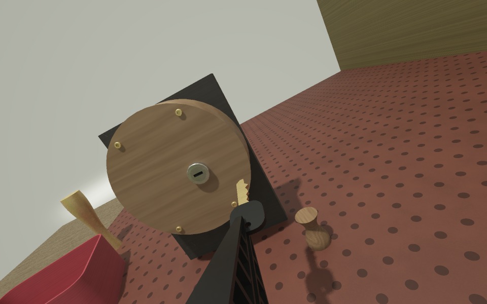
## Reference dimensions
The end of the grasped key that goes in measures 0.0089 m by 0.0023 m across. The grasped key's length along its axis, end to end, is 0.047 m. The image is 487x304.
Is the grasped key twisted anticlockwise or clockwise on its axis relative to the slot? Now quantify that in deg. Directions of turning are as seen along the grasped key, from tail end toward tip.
Unclear from this view: probably between 18° clockwise and 9° anticlockwise. I'd look again from closer, or from another side.

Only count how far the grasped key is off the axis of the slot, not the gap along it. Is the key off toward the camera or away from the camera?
toward the camera

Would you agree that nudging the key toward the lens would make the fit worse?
Yes

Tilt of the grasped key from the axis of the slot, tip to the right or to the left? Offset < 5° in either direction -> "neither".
left

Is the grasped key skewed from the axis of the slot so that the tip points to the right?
no

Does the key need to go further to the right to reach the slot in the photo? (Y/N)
N

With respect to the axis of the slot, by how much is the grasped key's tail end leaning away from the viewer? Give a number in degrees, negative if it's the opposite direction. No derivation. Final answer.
11

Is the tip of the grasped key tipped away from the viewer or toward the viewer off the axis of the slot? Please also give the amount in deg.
toward, 11°

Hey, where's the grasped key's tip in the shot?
(242, 180)

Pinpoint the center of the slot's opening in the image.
(198, 174)

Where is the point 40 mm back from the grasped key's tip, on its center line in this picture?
(248, 223)

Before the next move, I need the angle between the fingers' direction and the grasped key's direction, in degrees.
13°

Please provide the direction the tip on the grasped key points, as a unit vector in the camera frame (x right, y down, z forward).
[-0.09, -0.52, 0.85]

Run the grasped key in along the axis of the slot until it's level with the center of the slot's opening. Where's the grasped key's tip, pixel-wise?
(242, 160)

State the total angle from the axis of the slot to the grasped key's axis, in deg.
13°
